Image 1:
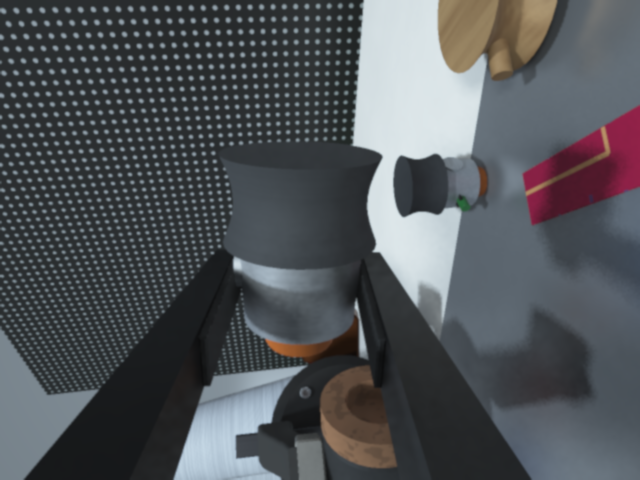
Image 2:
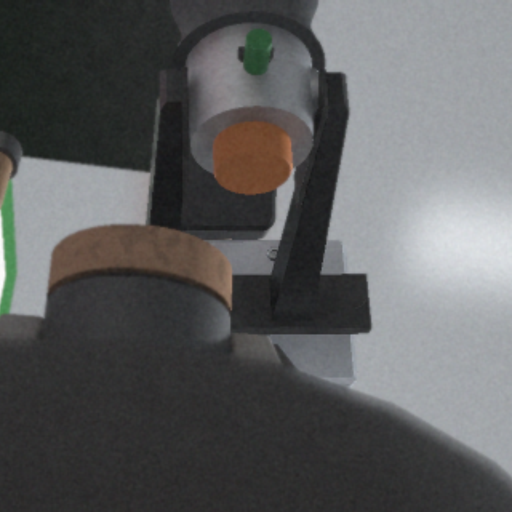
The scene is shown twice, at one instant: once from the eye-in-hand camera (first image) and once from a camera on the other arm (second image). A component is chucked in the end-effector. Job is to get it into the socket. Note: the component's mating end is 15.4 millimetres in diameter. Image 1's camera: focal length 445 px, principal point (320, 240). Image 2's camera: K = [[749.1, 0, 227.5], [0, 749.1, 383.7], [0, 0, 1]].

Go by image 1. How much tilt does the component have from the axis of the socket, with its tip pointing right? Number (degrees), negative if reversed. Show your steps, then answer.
Tip at (299, 338)
30 mm back along its center line: (300, 211)
If it were straight, that would be at (290, 211)
The difference has a component of 10.0 px right
At about 4.91 px/mm, that's 10.0 / 4.91 = 2.0 mm
Its rear end leans asin(2.0 / 30) = 4° that way, so its tip points left
Final answer: -4
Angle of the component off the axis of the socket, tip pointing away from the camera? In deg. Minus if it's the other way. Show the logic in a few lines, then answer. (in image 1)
If it were straight, the component would be seen about 57° from end-on
It's seen about 57° from end-on
Its rear end leans 57 - 57 = 0°
Final answer: 0
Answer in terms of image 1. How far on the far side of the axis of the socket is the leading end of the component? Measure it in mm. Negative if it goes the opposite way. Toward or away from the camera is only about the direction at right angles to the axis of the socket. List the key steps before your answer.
Tip at (299, 338), socket at (377, 400)
Gap along the axis ≈ 26.5 mm
Pushed straight in, it lands at (305, 429)
Its miss has a component of 28.5 px towards the camera
Scale that way ≈ 2.79 px/mm
Offset = 28.5 / 2.79 = 10.2 mm
Final answer: -10.2
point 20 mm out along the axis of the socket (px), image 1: (377, 335)
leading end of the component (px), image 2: (253, 173)
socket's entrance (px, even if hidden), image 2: (142, 269)
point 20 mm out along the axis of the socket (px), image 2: (150, 168)
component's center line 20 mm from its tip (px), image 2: (248, 88)
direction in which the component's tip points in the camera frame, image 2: [0.03, 0.95, -0.31]
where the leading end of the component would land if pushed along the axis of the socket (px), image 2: (249, 298)
